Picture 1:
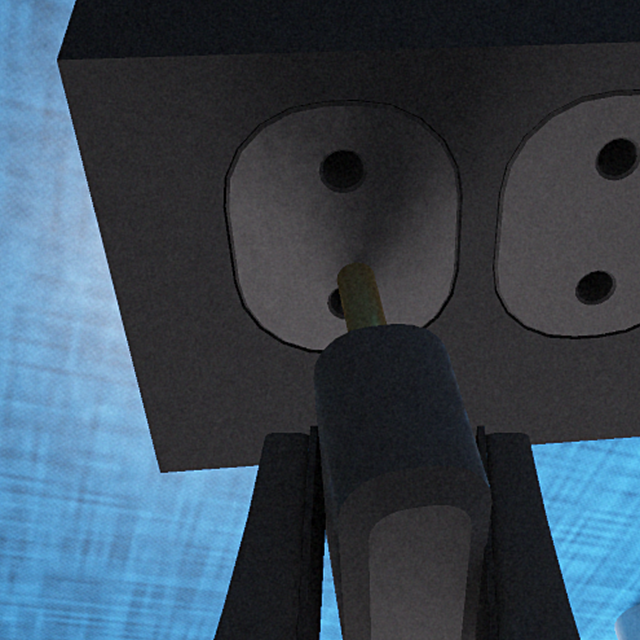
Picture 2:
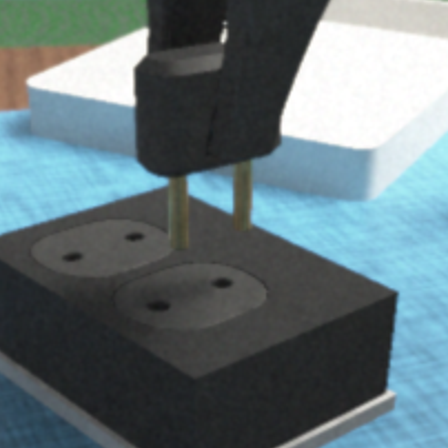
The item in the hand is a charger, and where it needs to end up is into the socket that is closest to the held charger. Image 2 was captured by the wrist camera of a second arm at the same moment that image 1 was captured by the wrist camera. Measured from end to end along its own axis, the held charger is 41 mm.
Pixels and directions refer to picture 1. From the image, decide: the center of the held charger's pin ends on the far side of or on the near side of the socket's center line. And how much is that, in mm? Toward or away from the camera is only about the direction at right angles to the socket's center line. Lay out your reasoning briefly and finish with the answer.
Picture 1: tip at (357, 339), socket at (346, 240)
Picture 2: tip at (211, 238), socket at (190, 294)
Let g be the gap along the axis, d the offset away from picture 1's camera, and s the offset to the right in picture 1
s ≈ -0.2 mm
In picture 1 it looks 11.8 mm out along the axis: 0.54 g + 0.84 d = 11.8
In picture 2 it looks 12.5 mm out along the axis: 0.9 g + 0.31 d + 0.32 s = 12.5
Solving: g = 11.7 mm, d = 6.5 mm
Answer: 6.5 mm to the far side

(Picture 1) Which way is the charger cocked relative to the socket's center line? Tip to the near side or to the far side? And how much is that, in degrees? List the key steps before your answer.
Tip at (357, 339)
30 mm back along its center line: (398, 528)
If it were straight, that would be at (380, 523)
The difference has a component of 7.8 px to the far side
At about 6.44 px/mm, that's 7.8 / 6.44 = 1.2 mm
Its rear end leans asin(1.2 / 30) = 2° that way, so its tip points to the near side
Answer: 2° to the near side
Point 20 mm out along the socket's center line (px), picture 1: (358, 338)
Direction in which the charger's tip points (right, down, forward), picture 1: [-0.19, -0.73, 0.66]
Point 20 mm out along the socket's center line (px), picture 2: (190, 211)
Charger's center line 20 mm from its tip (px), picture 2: (211, 149)
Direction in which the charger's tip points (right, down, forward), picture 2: [-0.01, 0.84, 0.54]
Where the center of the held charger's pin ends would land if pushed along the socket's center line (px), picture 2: (211, 285)
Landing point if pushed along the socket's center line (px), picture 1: (350, 283)
